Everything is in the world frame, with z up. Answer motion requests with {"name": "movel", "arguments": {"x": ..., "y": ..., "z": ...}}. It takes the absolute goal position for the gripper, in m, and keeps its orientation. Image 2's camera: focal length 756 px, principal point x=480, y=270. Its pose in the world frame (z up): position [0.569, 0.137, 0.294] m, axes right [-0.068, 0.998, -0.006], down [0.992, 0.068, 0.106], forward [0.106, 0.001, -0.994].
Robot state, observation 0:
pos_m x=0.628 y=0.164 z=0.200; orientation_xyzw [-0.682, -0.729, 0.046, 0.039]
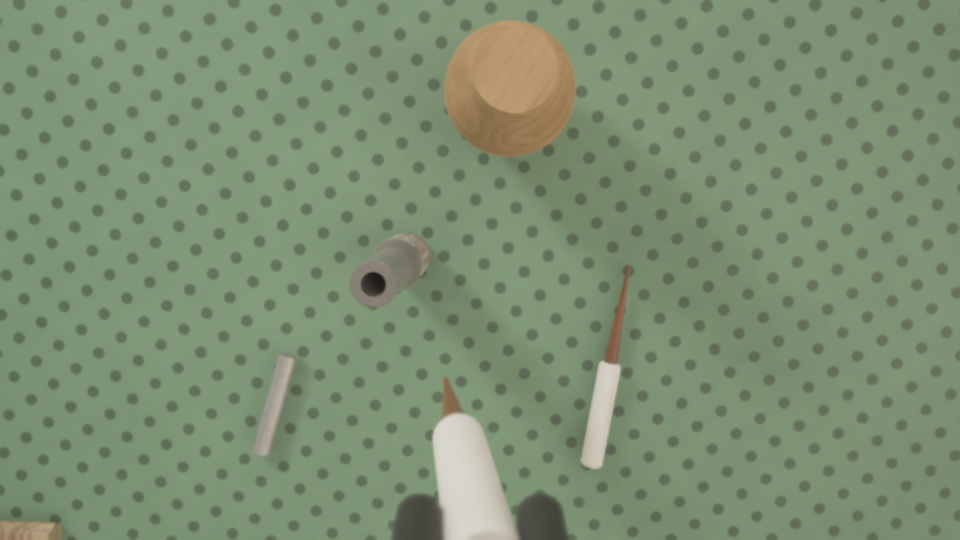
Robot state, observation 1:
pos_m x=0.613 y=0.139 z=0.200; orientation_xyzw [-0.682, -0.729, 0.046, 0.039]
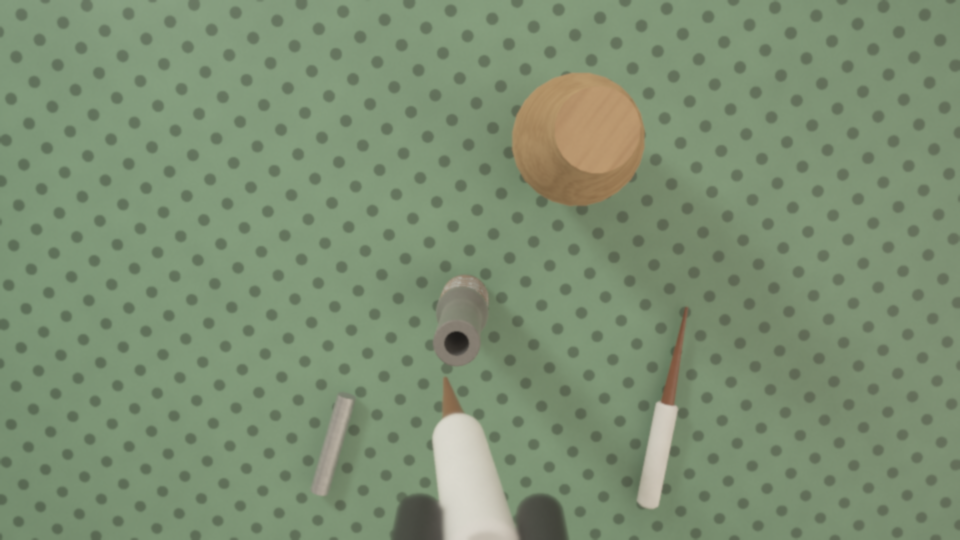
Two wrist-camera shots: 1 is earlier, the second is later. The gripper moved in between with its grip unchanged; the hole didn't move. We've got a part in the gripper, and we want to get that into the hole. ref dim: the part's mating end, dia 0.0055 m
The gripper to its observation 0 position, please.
{"name": "movel", "arguments": {"x": 0.628, "y": 0.164, "z": 0.200}}
